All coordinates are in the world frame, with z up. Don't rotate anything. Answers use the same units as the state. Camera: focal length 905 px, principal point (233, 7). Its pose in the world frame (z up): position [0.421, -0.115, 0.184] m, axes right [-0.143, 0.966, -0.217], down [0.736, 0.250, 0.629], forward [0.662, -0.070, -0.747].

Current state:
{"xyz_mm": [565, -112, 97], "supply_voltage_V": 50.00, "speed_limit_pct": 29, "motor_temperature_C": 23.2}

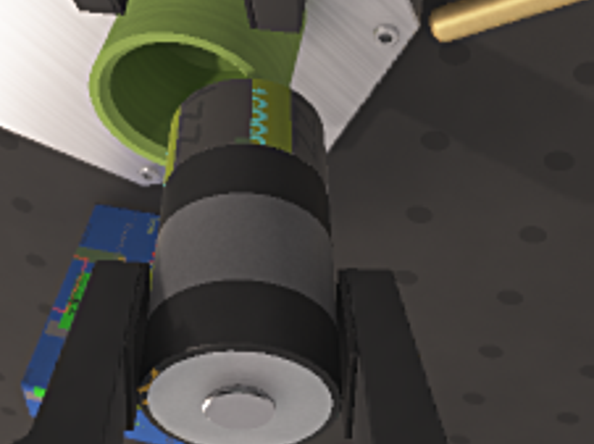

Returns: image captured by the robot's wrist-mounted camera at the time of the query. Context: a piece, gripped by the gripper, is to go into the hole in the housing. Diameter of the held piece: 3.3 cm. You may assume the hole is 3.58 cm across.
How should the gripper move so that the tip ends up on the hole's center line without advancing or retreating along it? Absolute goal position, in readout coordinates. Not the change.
[569, -128, 97]
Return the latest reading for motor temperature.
23.2 C
